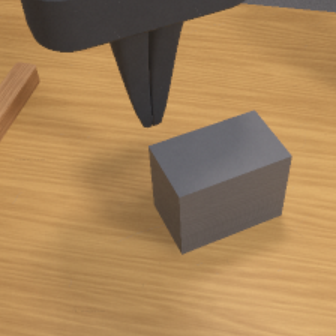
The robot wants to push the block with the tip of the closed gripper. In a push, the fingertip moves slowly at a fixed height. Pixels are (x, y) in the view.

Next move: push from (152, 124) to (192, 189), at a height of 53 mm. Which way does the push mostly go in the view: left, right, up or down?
down

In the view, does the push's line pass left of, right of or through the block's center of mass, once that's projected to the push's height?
Left of it

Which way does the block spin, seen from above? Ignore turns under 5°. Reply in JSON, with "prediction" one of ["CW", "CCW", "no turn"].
{"prediction": "CCW"}
